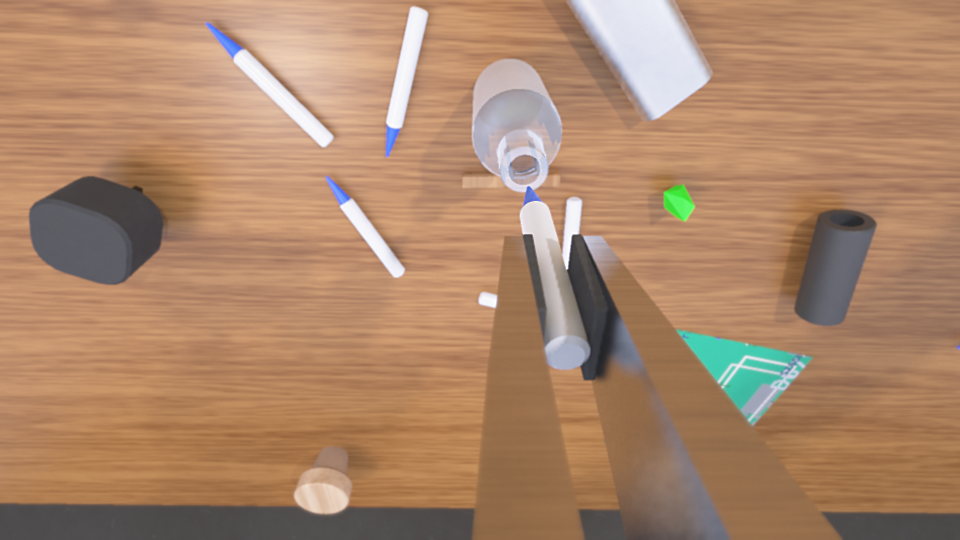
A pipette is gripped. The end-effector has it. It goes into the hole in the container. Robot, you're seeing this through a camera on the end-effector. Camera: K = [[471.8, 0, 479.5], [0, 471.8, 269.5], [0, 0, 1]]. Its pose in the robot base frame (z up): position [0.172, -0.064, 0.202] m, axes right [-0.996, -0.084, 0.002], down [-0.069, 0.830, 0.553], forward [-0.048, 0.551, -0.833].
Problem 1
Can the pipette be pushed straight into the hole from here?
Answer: Yes. It's lined up and straight, so slide it straight in.
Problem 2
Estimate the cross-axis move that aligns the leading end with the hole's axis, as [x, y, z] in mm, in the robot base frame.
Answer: [-0.1, 0.8, 0.0]
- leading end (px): [528, 188]
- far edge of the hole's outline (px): [527, 184]
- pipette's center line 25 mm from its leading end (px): [537, 226]
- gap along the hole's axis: 0.0164 m
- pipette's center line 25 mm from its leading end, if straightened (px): [537, 227]
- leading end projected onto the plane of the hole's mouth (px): [524, 167]
